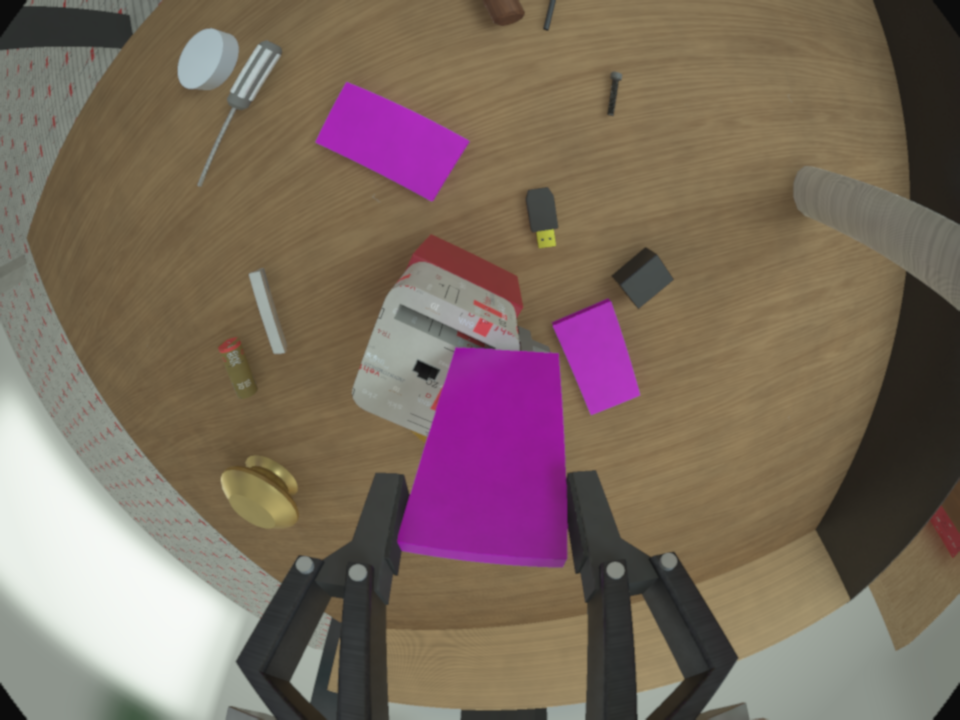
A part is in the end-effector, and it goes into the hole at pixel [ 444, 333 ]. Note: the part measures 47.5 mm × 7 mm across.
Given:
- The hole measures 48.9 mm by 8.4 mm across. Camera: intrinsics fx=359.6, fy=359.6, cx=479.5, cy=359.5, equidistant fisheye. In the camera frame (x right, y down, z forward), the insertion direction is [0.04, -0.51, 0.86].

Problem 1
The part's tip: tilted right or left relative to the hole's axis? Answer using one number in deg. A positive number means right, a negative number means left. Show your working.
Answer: Tip at [506, 355]
50 mm back along its center line: [496, 438]
If it were straight, that would be at [509, 428]
The difference has a component of 11.0 px left
At about 2.83 px/mm, that's 11.0 / 2.83 = 3.9 mm
Its rear end leans asin(3.9 / 50) = 4° that way, so its tip points right
=> 4
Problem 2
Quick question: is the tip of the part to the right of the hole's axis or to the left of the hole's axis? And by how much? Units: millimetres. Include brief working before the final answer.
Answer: Tip at [506, 355], hole at [444, 333]
Gap along the axis ≈ 3.6 mm
Pushed straight in, it lands at [506, 352]
Its miss has a component of 63.3 px right
Scale that way ≈ 2.15 px/mm
Offset = 63.3 / 2.15 = 29.4 mm
=> Right, 29.4 mm
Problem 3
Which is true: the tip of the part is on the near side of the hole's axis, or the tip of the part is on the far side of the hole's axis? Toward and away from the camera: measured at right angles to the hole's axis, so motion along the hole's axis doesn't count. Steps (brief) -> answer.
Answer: Tip at [506, 355], hole at [444, 333]
Gap along the axis ≈ 3.6 mm
Pushed straight in, it lands at [506, 352]
Its miss has a component of 12.7 px to the far side
Scale that way ≈ 1.9 px/mm
Offset = 12.7 / 1.9 = 6.7 mm
=> Far side
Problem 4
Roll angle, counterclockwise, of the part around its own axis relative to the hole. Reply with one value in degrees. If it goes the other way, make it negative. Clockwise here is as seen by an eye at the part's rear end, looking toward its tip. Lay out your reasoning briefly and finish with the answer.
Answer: Across its tip, its midline runs from [456, 353] to [557, 359]
Matched to the hole, that would run from [460, 333] to [549, 377]
So it's rolled about 27° counterclockwise
=> 27
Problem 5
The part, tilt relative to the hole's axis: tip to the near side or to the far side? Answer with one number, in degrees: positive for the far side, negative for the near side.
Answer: -7
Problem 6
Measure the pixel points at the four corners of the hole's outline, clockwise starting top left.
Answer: [399, 303], [496, 347], [487, 361], [393, 318]
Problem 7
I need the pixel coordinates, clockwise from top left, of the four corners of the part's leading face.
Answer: [455, 346], [558, 352], [557, 365], [456, 359]
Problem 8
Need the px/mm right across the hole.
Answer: 2.2
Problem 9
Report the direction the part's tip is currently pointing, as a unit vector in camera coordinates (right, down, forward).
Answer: [0.13, -0.60, 0.79]
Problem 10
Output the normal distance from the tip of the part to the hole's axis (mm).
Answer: 30.1 mm
